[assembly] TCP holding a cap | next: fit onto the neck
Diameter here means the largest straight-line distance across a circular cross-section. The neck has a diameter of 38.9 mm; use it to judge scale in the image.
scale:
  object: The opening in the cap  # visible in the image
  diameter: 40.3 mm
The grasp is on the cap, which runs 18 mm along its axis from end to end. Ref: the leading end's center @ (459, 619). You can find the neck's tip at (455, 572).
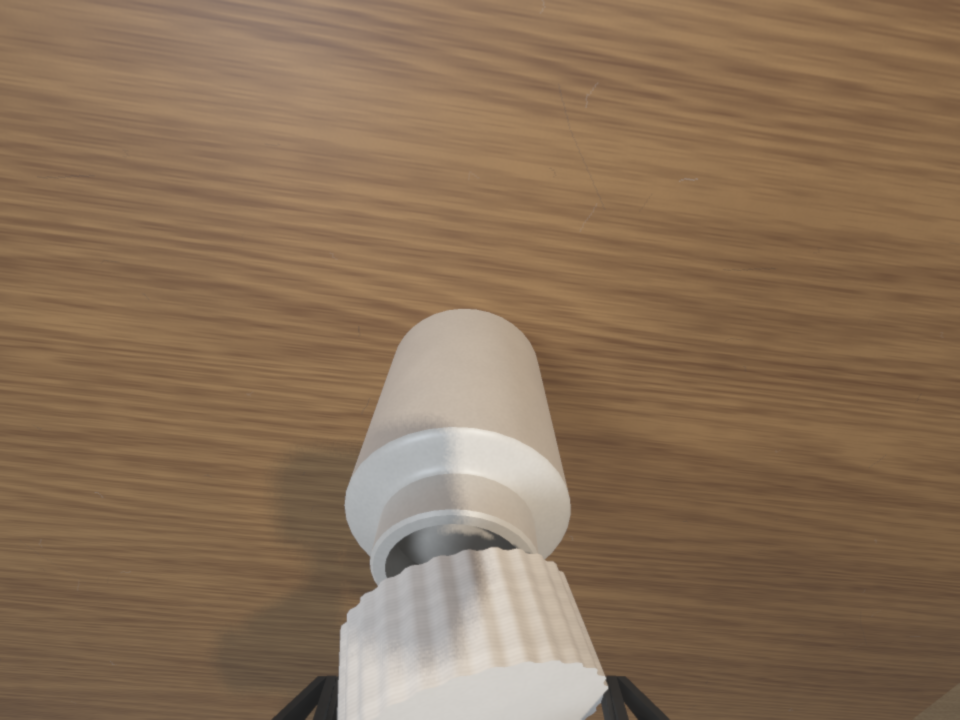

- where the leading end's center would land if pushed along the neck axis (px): (461, 563)
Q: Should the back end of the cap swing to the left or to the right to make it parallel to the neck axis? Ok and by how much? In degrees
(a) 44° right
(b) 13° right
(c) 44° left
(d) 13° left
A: d
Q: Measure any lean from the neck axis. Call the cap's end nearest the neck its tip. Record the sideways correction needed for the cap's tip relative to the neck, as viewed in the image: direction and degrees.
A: Right, 13°
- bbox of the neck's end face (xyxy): [372, 515, 536, 619]
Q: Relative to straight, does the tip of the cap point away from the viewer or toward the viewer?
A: toward
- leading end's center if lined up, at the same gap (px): (451, 628)
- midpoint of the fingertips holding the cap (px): (471, 681)
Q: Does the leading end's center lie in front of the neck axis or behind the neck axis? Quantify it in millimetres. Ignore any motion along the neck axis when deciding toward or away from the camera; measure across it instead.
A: 3 mm in front
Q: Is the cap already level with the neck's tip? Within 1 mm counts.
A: no
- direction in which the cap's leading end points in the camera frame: [-0.22, -0.54, 0.81]
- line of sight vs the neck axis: 55°
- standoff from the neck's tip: 13 mm
